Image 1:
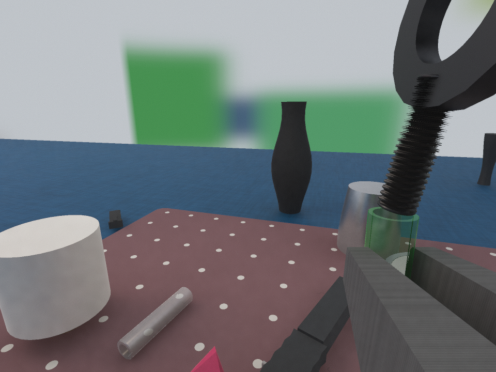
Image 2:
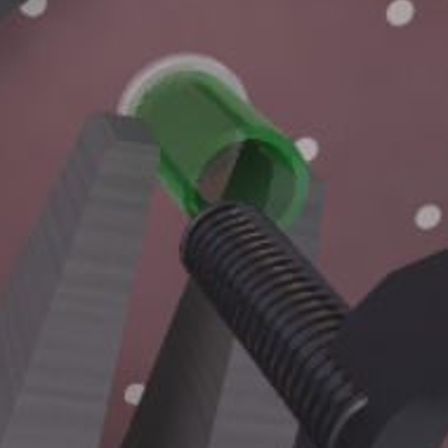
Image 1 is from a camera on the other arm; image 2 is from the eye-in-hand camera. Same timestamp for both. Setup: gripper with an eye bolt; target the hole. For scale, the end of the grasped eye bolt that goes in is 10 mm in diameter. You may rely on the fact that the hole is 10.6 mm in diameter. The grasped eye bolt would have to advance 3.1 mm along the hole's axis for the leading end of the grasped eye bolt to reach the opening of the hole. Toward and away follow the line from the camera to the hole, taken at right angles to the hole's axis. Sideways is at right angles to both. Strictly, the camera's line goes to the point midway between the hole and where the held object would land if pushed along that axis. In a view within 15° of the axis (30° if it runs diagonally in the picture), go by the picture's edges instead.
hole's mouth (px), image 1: (392, 213)
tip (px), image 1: (395, 208)
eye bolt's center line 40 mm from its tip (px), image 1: (452, 45)
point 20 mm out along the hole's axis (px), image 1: (401, 144)
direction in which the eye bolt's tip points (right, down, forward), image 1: [-0.14, 0.93, 0.33]
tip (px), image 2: (223, 239)
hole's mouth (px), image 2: (246, 188)
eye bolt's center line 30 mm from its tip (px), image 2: (365, 413)
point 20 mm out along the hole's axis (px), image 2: (313, 261)
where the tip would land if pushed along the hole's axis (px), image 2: (215, 228)
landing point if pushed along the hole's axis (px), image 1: (394, 219)
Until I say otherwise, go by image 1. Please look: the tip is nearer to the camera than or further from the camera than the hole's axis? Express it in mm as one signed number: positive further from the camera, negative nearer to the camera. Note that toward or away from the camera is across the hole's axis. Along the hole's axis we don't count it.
-5.2
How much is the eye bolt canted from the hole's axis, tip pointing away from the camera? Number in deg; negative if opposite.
1
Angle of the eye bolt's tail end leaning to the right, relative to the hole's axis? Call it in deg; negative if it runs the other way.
10
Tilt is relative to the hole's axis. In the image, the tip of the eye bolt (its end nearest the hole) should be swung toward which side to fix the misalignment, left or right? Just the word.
right
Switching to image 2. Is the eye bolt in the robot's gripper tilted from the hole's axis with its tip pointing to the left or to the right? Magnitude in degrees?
left, 7 degrees
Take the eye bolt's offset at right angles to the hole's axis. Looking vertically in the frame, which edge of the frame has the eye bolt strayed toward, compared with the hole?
The bottom edge
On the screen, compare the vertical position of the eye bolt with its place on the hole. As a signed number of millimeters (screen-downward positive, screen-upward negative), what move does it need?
-4.4 mm
